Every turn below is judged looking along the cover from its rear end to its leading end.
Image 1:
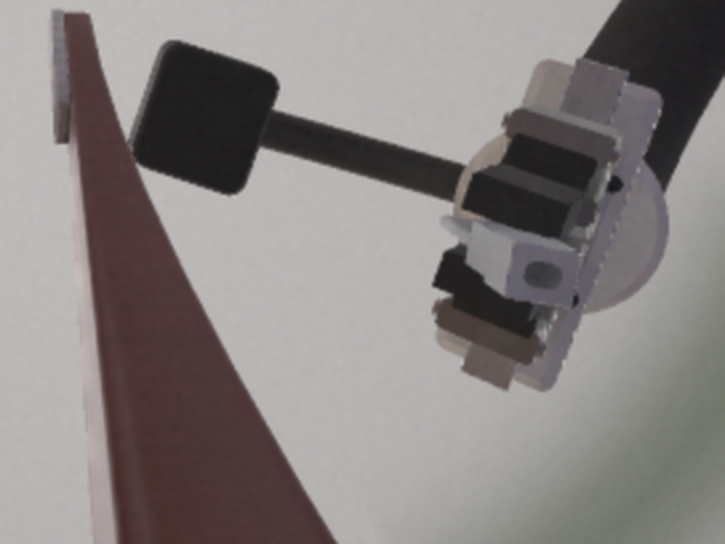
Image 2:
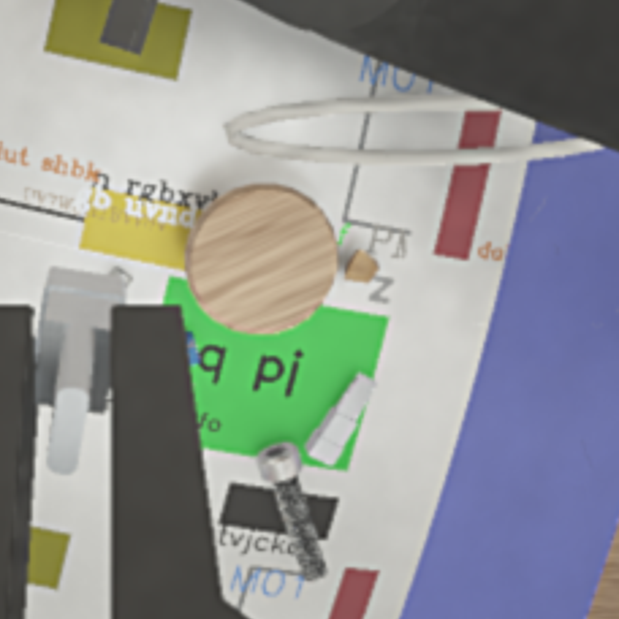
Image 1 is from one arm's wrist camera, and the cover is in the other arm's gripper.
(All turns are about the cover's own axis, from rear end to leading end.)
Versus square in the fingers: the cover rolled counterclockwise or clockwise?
Clockwise

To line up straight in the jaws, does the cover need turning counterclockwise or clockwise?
Counterclockwise
